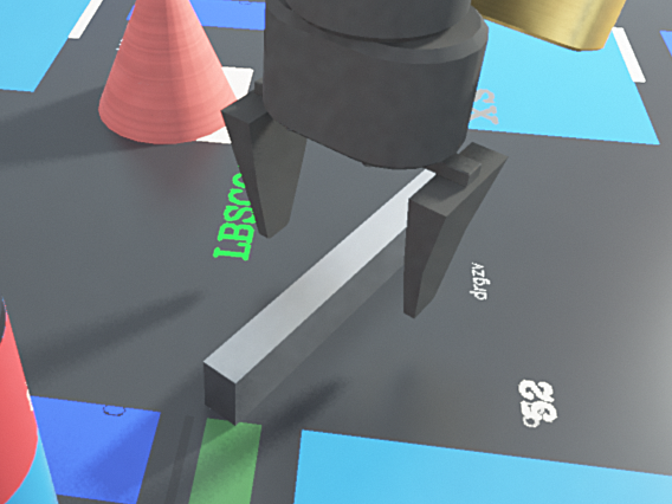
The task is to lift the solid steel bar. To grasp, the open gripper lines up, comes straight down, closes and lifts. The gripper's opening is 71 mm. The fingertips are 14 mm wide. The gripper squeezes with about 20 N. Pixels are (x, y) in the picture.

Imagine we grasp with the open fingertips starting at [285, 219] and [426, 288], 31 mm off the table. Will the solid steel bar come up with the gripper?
No.
